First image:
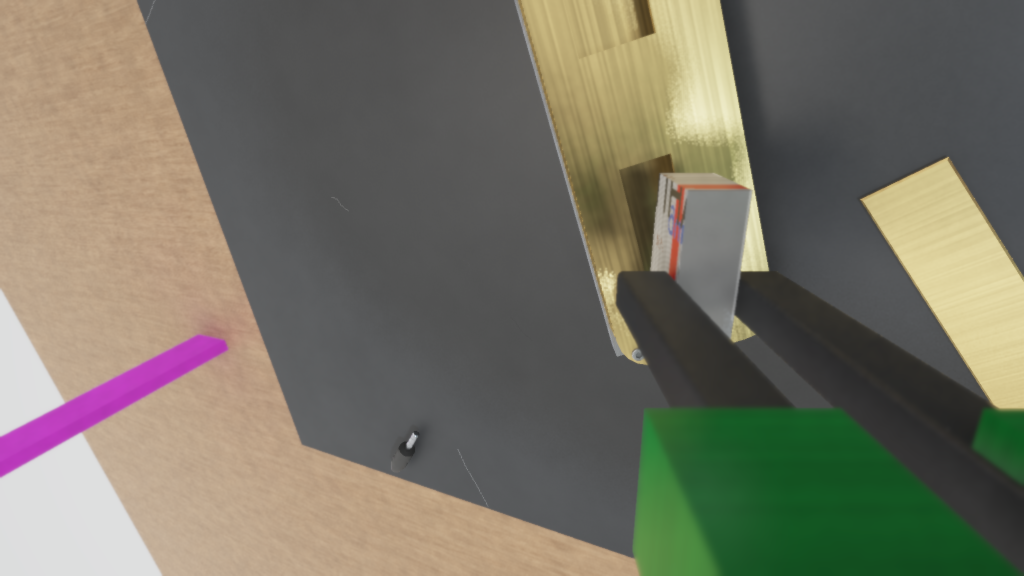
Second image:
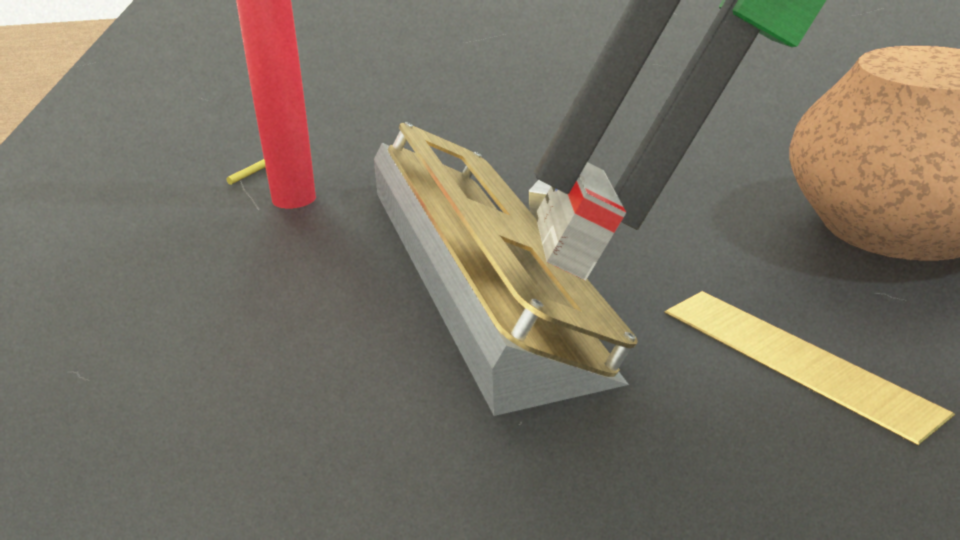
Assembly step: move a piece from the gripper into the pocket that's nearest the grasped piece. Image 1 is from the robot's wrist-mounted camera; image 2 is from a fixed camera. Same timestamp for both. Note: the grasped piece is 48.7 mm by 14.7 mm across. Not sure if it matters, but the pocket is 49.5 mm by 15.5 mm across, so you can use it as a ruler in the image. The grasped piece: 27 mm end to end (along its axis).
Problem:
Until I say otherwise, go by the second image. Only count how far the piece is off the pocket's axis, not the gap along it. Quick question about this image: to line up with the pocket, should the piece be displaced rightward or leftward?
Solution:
It should be displaced leftward.
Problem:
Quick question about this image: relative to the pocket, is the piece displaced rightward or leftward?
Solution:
It's displaced rightward.
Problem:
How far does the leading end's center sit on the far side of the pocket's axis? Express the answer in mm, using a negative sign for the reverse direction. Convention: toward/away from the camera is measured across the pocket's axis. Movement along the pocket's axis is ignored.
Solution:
-2
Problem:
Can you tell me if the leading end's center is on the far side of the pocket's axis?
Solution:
no
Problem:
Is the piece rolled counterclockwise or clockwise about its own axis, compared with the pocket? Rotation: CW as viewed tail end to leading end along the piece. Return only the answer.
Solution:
clockwise
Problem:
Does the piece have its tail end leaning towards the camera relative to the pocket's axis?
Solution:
yes
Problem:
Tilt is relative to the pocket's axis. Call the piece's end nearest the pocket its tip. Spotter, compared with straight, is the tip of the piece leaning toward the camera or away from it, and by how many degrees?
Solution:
Away from the camera, 2°
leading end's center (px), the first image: (677, 259)
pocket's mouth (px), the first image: (663, 241)
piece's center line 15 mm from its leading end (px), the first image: (692, 276)
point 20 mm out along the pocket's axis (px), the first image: (682, 257)
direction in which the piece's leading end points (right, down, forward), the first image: [0.01, -0.34, 0.94]
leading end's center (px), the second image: (558, 245)
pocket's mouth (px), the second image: (538, 271)
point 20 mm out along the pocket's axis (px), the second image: (566, 224)
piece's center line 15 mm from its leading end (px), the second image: (579, 209)
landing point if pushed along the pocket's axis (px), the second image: (541, 274)
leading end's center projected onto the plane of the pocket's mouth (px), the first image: (665, 249)
